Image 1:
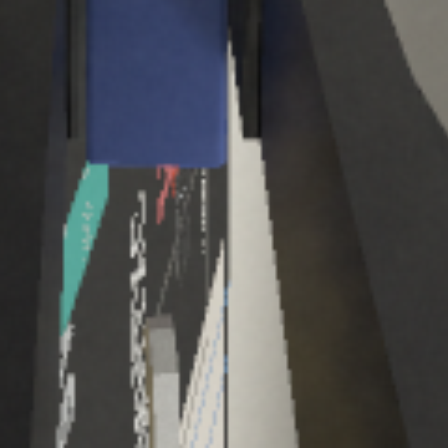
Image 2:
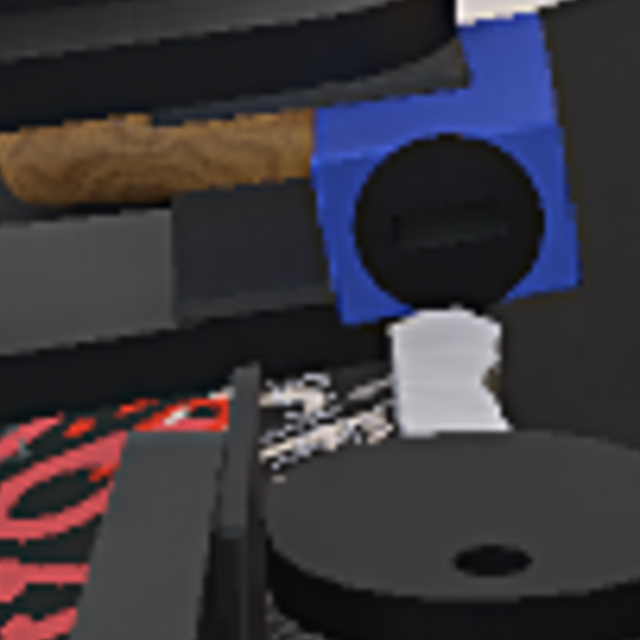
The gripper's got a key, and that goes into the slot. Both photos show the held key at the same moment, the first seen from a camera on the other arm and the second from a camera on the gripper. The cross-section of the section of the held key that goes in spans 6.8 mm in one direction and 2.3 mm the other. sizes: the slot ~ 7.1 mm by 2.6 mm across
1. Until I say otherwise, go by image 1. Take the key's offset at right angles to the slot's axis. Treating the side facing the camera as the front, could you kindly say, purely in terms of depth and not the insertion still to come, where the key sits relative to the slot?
In front of it
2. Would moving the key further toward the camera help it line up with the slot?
No
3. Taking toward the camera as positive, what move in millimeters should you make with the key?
-1 mm
